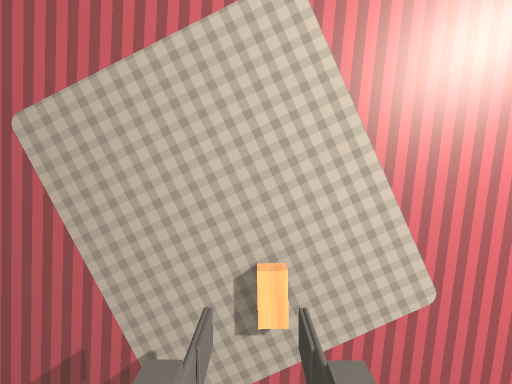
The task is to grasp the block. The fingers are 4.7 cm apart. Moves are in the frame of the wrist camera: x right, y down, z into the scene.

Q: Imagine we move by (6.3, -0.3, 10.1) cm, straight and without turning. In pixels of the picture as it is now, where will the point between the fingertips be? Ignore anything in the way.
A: (325, 270)

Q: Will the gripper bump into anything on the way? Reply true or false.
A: true
